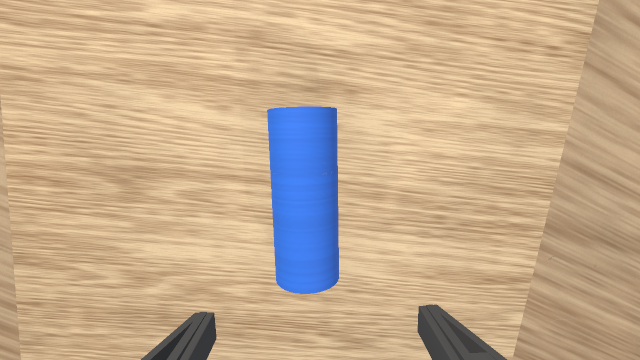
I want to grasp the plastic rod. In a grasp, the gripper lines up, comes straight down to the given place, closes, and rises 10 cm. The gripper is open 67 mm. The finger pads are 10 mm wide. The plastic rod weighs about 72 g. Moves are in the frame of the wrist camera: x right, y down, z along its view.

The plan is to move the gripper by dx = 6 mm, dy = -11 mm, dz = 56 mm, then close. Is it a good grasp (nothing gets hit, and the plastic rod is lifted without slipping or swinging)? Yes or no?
Yes

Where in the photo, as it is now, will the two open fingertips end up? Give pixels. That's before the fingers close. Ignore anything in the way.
(266, 249) and (393, 245)

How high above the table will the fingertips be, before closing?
18 mm

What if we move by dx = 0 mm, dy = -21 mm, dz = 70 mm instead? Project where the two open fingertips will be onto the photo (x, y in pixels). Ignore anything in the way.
(260, 227) and (376, 224)

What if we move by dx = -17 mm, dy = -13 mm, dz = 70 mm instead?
(231, 241) and (347, 237)
